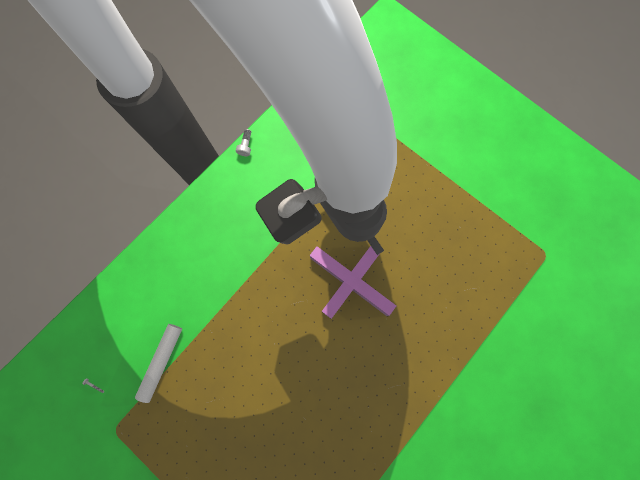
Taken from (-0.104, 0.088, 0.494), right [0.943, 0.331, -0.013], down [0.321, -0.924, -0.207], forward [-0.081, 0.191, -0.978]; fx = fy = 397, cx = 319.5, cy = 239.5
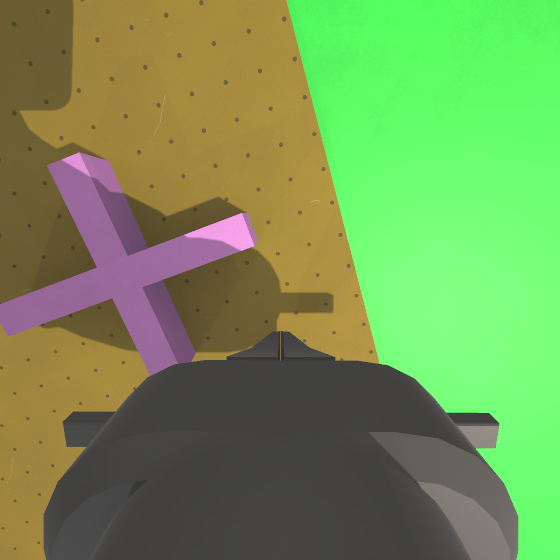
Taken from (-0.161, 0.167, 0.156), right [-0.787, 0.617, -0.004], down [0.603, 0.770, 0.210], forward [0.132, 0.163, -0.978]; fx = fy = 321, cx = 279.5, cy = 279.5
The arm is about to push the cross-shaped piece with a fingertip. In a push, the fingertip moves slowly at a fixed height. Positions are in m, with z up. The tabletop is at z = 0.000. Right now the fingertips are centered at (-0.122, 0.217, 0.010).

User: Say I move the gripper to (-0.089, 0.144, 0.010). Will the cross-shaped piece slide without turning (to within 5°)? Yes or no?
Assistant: Yes
